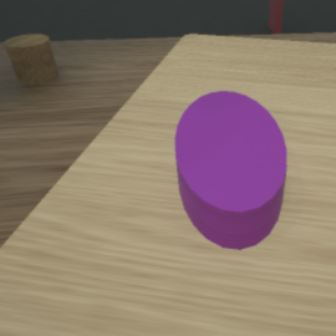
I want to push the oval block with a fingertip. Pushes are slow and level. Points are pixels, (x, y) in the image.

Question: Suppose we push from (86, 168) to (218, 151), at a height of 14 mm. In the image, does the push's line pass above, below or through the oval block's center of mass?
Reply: Through it

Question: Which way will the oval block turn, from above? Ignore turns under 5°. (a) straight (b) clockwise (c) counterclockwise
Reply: a
